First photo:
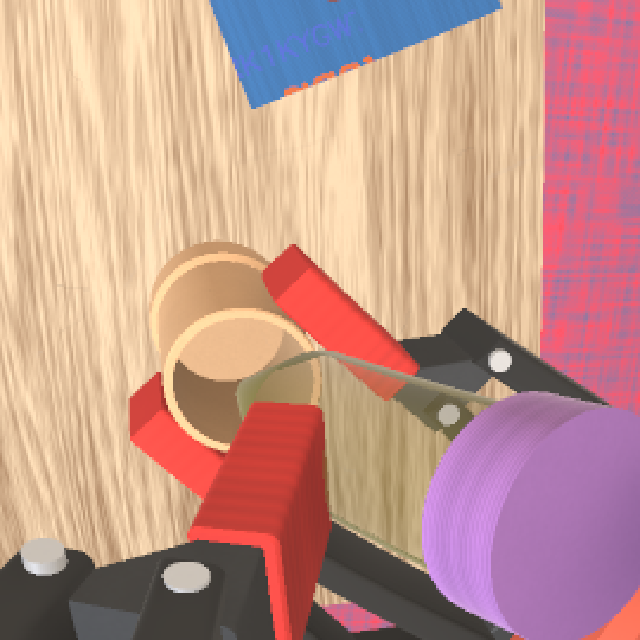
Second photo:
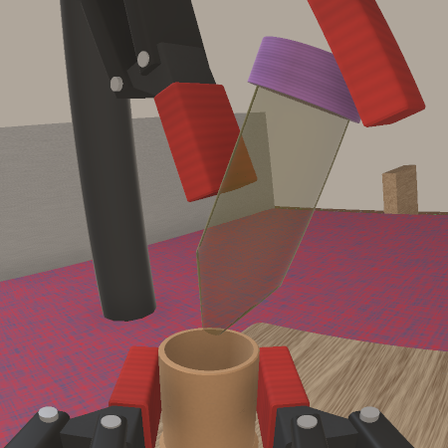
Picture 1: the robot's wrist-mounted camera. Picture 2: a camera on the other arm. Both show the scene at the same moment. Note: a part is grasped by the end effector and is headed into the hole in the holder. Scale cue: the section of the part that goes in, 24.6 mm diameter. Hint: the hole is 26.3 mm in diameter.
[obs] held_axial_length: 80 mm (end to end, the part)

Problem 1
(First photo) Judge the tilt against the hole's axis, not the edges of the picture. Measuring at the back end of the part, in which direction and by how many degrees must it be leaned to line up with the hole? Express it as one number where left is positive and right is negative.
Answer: +22°
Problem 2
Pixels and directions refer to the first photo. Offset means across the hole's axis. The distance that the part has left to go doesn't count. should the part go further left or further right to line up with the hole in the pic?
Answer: further left
